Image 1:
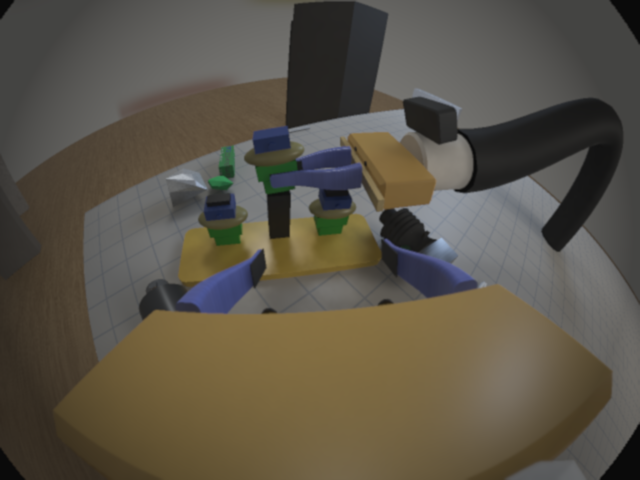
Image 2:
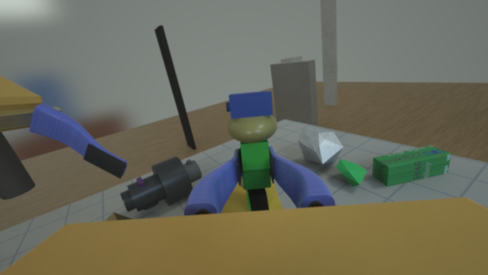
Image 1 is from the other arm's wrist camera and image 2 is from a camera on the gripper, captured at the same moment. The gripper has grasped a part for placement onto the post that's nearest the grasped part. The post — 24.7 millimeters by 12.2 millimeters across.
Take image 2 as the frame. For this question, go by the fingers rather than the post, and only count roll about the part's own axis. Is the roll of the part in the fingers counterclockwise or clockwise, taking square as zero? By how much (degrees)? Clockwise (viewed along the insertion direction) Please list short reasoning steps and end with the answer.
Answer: Across its leading end, its midline runs from (243, 180) to (268, 177)
Square in the fingers, that would run from (243, 180) to (268, 178)
So it's rolled about 2° counterclockwise
Answer: counterclockwise, 2 deg

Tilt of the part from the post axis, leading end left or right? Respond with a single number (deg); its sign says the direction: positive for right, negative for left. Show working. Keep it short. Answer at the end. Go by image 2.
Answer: Leading end at (255, 179)
50 mm back along its center line: (250, 107)
If it were straight, that would be at (243, 110)
The difference has a component of 6.7 px right
At about 1.58 px/mm, that's 6.7 / 1.58 = 4.2 mm
Its top leans asin(4.2 / 50) = 5° that way, so its leading end points left
Answer: -5

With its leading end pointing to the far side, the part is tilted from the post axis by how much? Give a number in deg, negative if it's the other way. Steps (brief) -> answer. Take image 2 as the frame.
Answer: If it were straight, the part would be seen about 58° from end-on
It's seen about 66° from end-on
Its top leans 66 - 58 = 8° to the far side, so its leading end points to the near side
Answer: -8

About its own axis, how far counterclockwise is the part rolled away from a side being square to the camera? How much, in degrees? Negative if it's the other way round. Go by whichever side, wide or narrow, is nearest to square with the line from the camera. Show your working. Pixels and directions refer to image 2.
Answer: Across its leading end, its midline runs from (243, 180) to (268, 177)
Square to the camera, that would run from (243, 180) to (268, 178)
So it's rolled about 2° counterclockwise
Answer: +2
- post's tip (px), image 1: (278, 192)
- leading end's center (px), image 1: (280, 187)
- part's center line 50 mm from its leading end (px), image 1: (272, 141)
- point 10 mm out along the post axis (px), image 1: (278, 184)
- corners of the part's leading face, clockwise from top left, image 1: (265, 185), (293, 180), (295, 189), (265, 194)
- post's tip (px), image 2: (255, 184)
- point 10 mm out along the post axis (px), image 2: (253, 172)
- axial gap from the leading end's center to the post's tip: 5.5 mm
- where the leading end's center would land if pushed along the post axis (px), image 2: (257, 185)
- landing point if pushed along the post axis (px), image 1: (280, 191)
